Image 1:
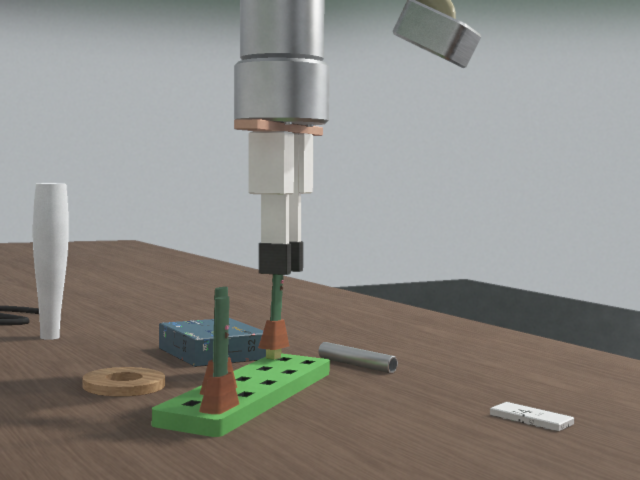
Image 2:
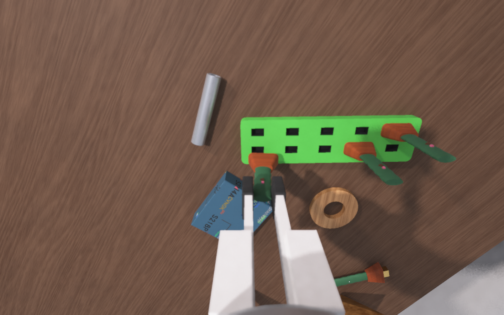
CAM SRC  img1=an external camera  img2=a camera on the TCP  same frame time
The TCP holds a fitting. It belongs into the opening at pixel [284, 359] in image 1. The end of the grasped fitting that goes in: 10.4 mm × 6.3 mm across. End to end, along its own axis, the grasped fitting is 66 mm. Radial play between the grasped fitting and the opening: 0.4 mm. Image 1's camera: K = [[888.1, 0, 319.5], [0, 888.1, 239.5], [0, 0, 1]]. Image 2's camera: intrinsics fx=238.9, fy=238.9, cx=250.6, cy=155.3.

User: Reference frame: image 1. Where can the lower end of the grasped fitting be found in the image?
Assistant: (273, 358)

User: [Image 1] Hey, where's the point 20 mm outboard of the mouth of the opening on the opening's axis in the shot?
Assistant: (285, 329)

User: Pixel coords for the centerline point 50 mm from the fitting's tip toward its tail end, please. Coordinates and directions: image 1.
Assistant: (277, 282)

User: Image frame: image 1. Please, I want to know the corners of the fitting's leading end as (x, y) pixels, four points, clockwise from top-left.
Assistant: (266, 358), (272, 356), (280, 357), (274, 359)

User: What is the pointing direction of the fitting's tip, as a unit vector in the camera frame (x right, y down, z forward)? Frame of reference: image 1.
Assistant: [-0.06, 1.00, 0.02]

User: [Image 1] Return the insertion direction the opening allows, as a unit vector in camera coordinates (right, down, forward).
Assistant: [-0.04, 1.00, 0.09]

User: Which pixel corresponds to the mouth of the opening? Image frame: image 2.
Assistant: (257, 150)

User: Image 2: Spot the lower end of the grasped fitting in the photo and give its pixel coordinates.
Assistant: (263, 156)

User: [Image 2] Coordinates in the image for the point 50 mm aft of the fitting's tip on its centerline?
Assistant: (262, 185)

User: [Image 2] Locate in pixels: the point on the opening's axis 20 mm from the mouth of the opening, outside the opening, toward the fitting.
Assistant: (258, 159)

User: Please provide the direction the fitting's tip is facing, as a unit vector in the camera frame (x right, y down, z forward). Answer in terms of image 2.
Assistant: [0.06, -0.42, 0.90]

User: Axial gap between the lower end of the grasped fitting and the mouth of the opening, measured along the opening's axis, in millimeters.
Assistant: 1.0 mm

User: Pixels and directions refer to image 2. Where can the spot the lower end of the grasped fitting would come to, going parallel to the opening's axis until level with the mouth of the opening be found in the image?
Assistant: (263, 155)

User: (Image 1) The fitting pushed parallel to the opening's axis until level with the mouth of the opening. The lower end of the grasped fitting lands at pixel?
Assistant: (273, 359)

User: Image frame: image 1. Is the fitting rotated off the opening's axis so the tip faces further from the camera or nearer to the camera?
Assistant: Nearer

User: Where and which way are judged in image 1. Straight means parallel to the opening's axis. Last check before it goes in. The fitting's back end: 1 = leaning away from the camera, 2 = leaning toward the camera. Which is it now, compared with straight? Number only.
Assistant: 1

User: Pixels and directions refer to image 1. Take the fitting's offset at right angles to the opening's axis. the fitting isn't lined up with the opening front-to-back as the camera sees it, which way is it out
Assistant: forward, toward the camera

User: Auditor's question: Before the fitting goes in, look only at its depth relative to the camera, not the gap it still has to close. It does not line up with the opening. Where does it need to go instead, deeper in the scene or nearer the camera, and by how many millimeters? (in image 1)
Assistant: Deeper in the scene, 2.4 mm

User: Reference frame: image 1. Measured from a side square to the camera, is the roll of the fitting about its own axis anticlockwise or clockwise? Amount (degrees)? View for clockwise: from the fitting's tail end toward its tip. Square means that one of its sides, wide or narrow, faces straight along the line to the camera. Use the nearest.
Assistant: Can't tell exactly from this view: probably between 39.0 degrees clockwise and 9.0 degrees clockwise. I'd look again from closer, or from another side.

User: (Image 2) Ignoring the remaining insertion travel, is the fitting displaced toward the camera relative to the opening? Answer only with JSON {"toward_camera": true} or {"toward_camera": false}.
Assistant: {"toward_camera": false}

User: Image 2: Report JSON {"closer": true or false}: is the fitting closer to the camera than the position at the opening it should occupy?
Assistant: {"closer": false}

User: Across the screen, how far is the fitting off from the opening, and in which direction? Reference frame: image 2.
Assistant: 4.5 mm to the right

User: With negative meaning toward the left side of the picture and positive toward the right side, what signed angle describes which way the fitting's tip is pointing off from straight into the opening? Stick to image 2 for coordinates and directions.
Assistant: +4.0°
